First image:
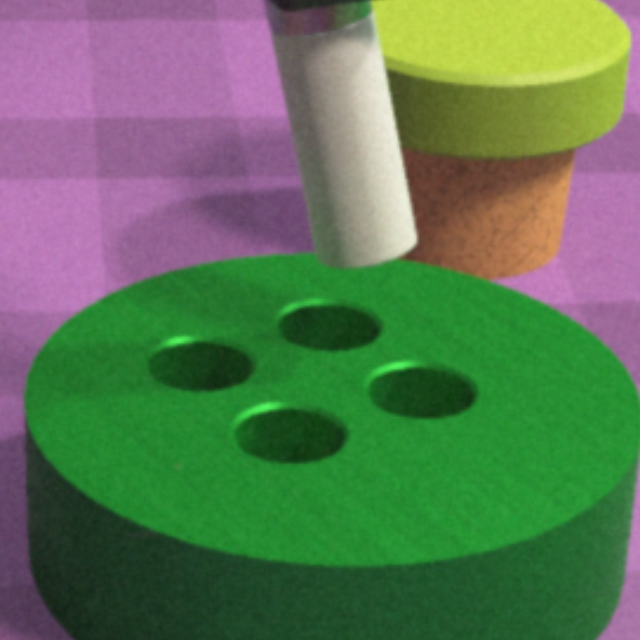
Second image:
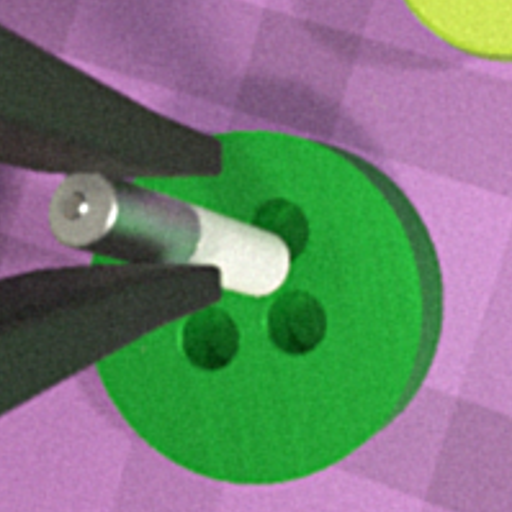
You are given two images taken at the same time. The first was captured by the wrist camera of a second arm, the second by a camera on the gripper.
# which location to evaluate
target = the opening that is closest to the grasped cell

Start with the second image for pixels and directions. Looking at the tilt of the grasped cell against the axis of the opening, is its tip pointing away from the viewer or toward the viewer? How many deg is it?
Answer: 9° toward
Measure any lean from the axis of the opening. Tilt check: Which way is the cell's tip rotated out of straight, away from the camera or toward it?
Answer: The tip is rotated 9° toward the camera.
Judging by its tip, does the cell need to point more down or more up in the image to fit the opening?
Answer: up
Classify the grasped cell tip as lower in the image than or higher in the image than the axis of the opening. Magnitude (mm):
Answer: 5.4 mm lower
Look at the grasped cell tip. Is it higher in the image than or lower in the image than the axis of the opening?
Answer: Lower
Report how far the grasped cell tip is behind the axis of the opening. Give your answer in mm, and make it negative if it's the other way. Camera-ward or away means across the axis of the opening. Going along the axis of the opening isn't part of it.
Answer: -1.2
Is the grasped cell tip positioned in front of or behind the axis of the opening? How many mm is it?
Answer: 1.2 mm in front
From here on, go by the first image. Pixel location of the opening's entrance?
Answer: [328, 324]
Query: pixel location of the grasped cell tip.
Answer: [367, 251]
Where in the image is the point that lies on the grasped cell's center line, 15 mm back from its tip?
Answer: [340, 114]
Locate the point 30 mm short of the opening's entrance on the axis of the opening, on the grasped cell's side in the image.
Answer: [340, 62]
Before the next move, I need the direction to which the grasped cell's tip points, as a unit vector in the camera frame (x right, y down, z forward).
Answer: [0.20, 0.90, 0.39]
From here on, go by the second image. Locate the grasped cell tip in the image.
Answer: [261, 264]
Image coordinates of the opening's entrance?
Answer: [277, 231]
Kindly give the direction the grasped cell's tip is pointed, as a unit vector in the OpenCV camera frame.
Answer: [0.34, 0.21, 0.91]
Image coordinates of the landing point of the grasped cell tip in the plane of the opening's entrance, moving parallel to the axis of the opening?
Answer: [285, 261]
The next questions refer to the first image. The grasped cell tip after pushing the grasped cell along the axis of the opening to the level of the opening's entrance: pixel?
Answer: [361, 344]
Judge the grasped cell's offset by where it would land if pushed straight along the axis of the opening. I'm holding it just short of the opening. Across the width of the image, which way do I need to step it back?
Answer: To the left.
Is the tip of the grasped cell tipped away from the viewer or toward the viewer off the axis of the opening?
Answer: Toward
